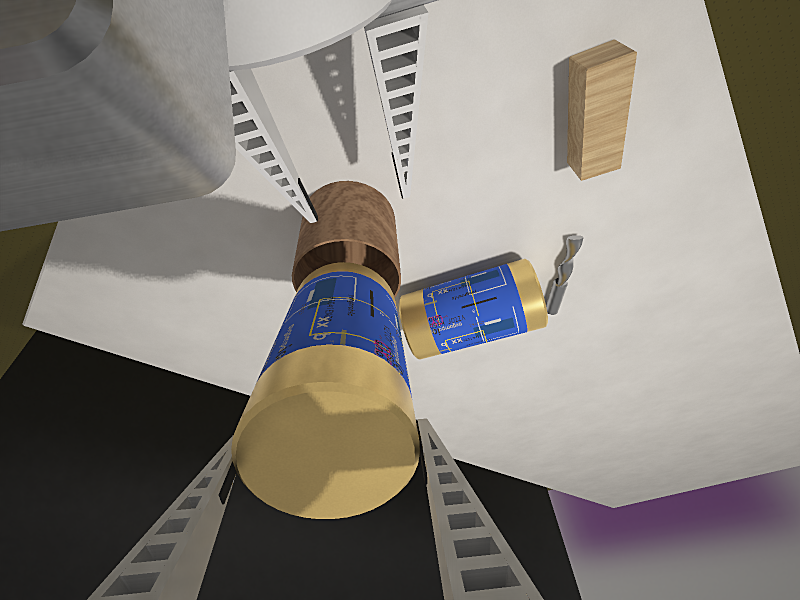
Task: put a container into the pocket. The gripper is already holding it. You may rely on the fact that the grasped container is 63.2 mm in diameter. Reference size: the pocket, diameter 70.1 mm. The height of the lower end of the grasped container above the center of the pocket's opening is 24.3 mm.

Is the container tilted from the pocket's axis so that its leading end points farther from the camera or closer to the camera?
Farther
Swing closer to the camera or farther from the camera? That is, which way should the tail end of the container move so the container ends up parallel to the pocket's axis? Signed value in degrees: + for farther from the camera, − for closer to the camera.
+23
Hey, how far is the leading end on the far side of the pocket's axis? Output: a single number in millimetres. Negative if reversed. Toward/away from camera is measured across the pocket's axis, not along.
0
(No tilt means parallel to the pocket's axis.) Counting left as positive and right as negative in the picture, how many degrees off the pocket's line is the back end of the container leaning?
2°
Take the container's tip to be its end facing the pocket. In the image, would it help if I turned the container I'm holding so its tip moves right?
No
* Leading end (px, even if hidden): [345, 309]
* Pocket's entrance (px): [347, 282]
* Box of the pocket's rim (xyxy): [294, 241, 398, 315]
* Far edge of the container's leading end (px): [343, 349]
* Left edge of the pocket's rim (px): [294, 279]
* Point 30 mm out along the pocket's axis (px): [346, 316]
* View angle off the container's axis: 26 deg
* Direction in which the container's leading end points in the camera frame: [-0.08, -0.43, 0.90]
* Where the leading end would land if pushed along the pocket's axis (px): [346, 282]
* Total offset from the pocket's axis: 1 mm
